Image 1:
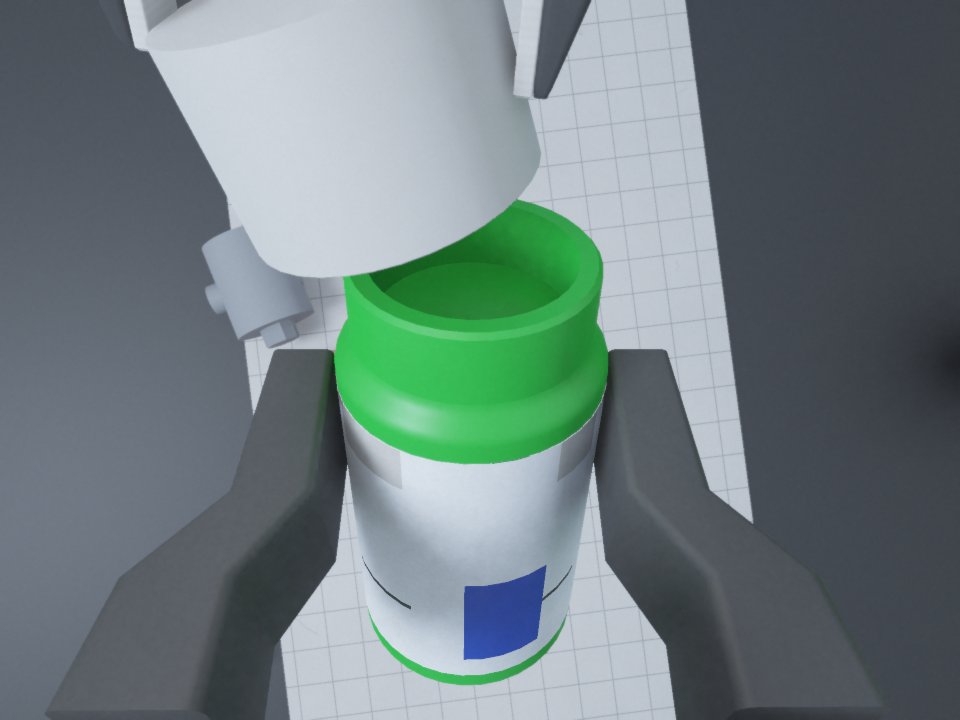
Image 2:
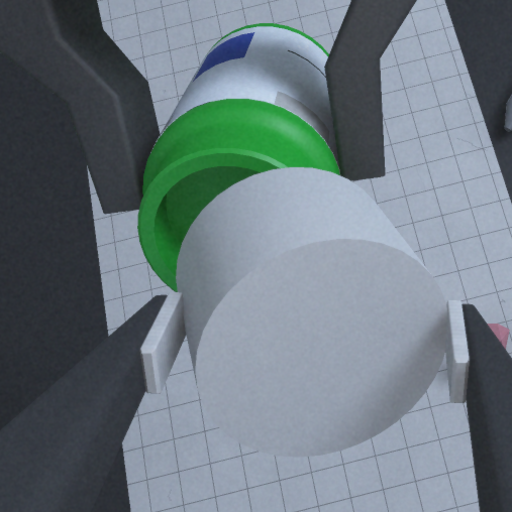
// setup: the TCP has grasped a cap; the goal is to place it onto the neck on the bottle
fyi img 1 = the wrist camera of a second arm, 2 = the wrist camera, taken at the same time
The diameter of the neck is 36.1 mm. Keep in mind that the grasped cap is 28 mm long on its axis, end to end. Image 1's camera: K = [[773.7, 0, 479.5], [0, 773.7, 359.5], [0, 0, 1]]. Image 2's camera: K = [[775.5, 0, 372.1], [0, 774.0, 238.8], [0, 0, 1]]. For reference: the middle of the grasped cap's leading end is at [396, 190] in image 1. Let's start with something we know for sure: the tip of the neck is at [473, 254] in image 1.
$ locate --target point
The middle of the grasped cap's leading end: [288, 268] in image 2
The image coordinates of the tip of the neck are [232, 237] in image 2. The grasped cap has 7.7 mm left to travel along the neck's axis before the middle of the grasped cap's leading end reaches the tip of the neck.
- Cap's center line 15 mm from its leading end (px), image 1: [355, 83]
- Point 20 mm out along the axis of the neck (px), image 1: [475, 114]
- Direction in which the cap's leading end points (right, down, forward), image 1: [0.27, 0.74, 0.61]
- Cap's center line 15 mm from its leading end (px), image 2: [308, 311]
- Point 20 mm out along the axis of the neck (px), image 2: [217, 295]
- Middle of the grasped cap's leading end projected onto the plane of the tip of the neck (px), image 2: [290, 247]
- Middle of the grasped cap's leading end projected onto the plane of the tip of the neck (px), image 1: [399, 239]
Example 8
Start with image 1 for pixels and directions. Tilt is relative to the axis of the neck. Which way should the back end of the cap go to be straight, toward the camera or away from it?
Toward the camera, by 2°.
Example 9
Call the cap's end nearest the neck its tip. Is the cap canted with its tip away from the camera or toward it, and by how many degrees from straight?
Tip toward the camera, 2°
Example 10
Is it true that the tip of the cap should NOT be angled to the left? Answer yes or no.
no
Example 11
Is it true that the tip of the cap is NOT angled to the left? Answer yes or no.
yes
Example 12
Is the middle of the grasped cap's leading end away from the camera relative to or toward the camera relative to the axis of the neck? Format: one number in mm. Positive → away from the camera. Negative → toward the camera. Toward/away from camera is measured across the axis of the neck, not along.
4.4
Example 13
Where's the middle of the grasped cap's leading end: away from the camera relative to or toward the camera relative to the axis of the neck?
Away
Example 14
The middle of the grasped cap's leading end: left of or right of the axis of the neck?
Left
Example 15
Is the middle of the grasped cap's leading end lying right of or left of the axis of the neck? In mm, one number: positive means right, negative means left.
-10.3
